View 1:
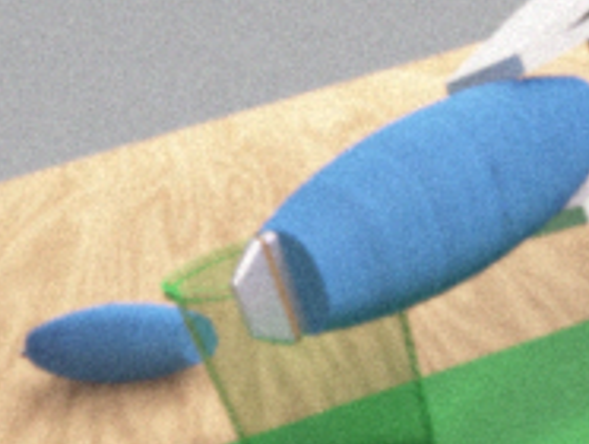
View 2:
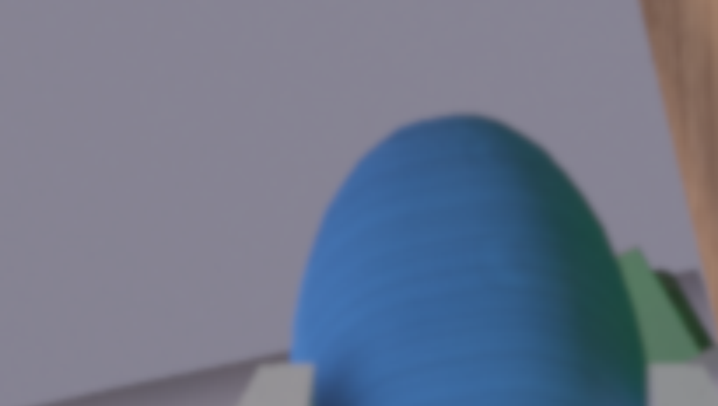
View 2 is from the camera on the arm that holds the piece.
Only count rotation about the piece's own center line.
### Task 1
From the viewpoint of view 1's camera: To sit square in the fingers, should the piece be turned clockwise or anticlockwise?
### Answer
anticlockwise
